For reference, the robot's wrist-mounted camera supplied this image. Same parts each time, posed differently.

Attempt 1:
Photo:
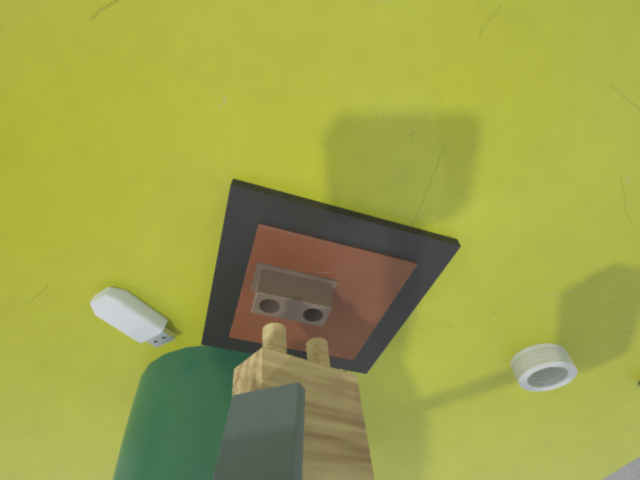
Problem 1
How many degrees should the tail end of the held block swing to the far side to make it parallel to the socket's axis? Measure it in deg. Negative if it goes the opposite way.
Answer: -5.6

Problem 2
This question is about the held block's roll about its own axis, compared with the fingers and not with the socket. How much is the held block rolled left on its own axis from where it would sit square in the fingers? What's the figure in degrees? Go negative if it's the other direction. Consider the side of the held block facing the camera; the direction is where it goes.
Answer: 30.3

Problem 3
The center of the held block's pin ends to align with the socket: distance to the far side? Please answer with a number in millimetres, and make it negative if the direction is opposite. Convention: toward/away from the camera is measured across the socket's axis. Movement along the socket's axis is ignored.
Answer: 11.7

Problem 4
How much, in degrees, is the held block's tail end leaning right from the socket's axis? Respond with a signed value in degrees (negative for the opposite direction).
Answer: 6.1

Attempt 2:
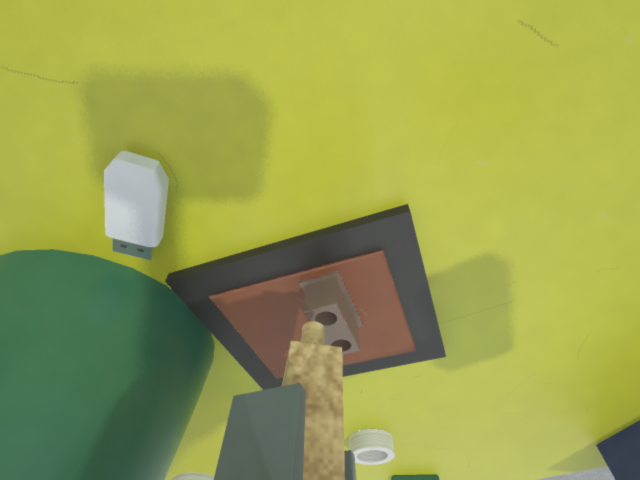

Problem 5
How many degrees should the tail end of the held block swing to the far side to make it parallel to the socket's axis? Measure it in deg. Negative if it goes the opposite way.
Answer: 0.6

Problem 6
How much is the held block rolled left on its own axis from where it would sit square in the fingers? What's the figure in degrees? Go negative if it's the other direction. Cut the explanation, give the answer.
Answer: -29.9

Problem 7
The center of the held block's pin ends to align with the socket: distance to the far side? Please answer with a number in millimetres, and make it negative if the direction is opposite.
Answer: 8.9

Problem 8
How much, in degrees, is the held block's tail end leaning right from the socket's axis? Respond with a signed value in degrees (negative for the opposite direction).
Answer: -1.8

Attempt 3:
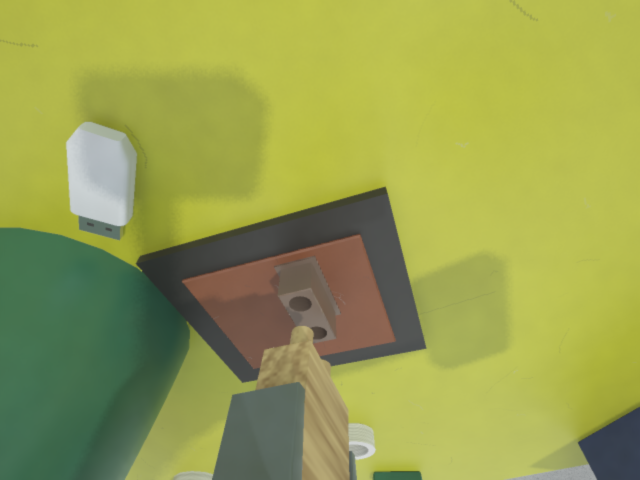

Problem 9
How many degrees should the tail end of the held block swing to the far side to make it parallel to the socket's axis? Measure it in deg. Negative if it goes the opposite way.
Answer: 5.2

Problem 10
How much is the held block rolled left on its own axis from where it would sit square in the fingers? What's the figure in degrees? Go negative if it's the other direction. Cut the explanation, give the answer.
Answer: 0.1

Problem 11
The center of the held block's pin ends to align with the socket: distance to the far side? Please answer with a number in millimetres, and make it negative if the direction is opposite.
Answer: -1.8

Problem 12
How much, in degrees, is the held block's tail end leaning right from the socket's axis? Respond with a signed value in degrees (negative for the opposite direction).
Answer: -3.2

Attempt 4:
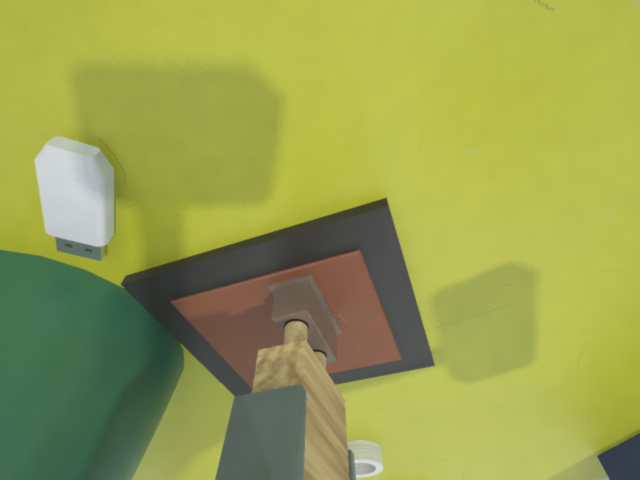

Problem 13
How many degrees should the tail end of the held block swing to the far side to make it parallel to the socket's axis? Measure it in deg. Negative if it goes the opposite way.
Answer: 0.0

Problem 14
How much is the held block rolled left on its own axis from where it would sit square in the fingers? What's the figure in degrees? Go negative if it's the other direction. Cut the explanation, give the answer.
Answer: 0.0

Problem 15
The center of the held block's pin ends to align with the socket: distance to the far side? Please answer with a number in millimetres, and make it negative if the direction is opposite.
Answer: 0.0

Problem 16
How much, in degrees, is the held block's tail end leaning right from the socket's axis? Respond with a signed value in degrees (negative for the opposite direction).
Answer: 0.0

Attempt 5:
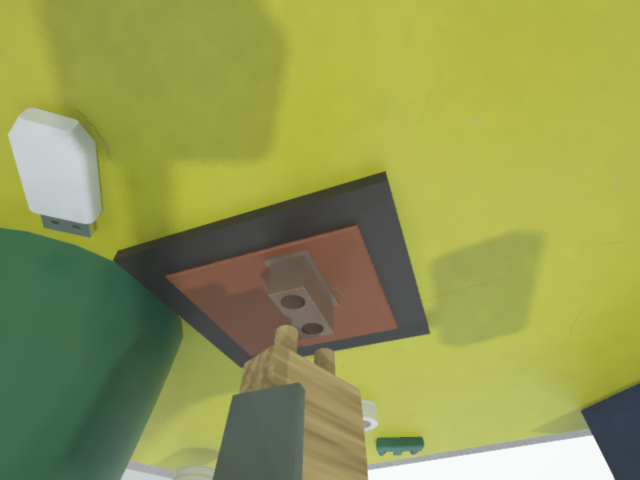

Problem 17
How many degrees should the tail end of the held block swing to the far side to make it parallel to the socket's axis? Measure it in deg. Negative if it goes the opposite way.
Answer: 6.7

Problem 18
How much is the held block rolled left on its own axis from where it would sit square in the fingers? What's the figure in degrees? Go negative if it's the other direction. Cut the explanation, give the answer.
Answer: 24.4

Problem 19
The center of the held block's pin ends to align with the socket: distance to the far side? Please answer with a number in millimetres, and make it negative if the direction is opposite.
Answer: -6.2

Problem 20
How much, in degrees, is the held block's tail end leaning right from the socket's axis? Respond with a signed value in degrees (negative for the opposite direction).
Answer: -0.8

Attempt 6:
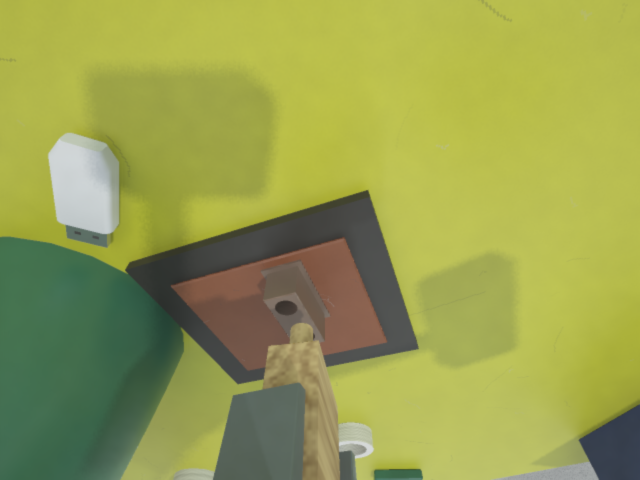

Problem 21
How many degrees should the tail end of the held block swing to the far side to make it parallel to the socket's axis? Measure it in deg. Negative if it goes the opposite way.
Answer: 3.5

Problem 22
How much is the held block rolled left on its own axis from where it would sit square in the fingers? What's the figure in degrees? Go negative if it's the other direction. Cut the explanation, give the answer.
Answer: -9.8

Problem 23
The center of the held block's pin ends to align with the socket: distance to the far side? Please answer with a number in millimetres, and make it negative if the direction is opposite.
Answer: 2.0

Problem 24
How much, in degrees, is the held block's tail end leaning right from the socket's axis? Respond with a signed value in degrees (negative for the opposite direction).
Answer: -0.2

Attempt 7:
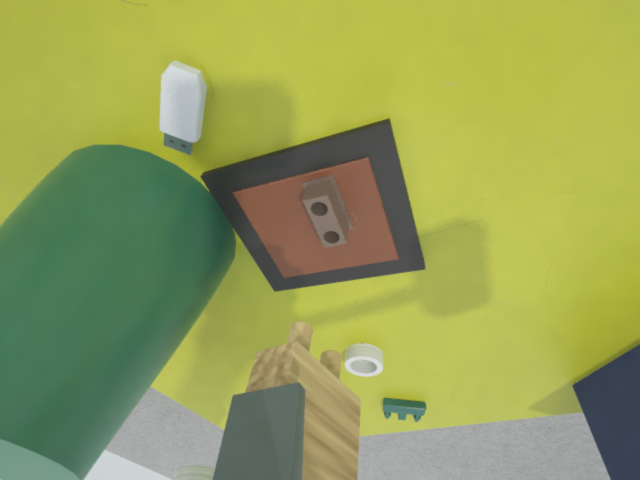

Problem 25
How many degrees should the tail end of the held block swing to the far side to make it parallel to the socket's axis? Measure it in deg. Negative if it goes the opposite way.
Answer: 0.4

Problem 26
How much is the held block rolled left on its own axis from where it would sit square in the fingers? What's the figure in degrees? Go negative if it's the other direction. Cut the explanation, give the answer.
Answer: 13.7

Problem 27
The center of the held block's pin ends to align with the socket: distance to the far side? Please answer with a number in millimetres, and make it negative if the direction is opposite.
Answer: 2.9

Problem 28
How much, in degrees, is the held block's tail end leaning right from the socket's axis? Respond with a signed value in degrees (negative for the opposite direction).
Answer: -0.1

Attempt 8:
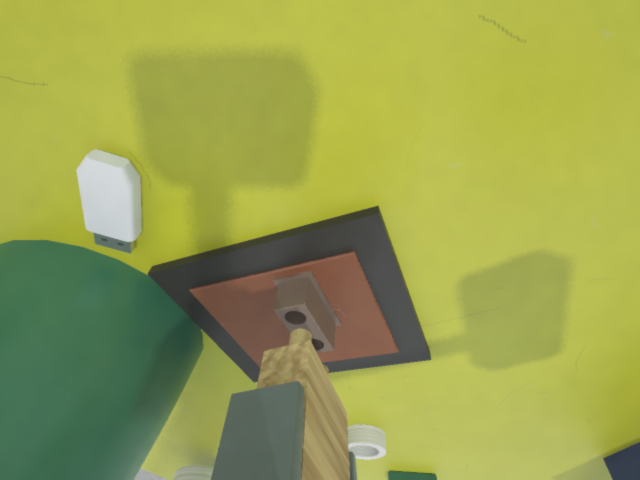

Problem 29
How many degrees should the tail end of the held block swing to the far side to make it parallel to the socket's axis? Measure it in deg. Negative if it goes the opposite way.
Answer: 11.0

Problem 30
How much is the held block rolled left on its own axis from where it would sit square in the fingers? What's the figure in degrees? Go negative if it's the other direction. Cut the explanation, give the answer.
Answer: -0.6

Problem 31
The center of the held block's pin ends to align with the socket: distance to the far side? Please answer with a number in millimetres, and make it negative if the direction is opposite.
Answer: 4.2

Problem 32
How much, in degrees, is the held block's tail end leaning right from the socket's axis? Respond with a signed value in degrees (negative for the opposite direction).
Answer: 2.5
